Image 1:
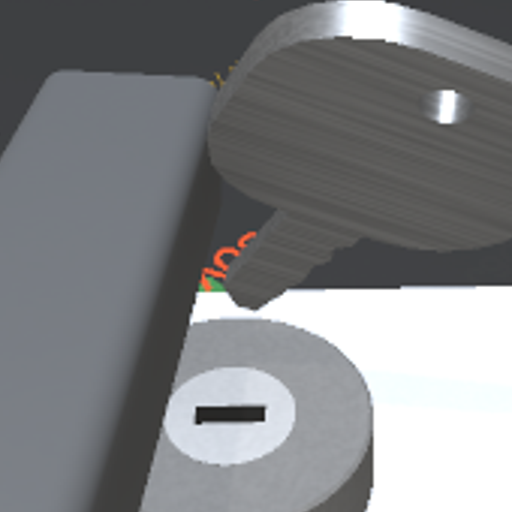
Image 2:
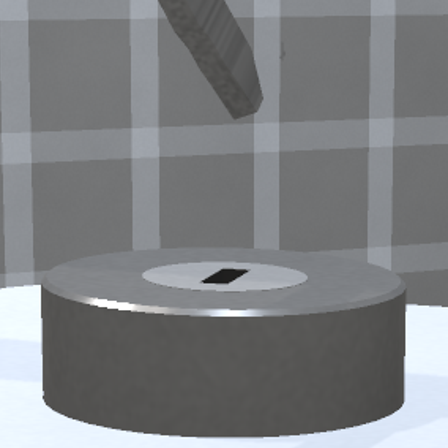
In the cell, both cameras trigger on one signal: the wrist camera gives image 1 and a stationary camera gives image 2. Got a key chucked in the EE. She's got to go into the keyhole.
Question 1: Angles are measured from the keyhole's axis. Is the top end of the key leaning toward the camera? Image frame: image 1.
Yes
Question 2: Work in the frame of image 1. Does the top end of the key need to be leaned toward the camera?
No
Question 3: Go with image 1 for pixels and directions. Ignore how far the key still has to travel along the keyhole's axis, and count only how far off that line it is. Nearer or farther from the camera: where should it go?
nearer
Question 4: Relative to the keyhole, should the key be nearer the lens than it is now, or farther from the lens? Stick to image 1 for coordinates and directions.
Nearer
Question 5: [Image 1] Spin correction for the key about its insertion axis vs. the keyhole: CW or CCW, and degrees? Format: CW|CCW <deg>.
CCW 4
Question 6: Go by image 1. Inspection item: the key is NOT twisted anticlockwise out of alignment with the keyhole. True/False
True
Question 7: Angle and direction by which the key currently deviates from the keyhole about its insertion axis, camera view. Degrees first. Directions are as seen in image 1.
4° clockwise
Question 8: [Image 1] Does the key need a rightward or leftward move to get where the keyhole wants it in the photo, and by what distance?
Leftward, 2.4 mm
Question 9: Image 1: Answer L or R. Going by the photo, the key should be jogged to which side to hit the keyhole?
L
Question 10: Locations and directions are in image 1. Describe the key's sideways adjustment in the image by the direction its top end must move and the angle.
Left, 21°
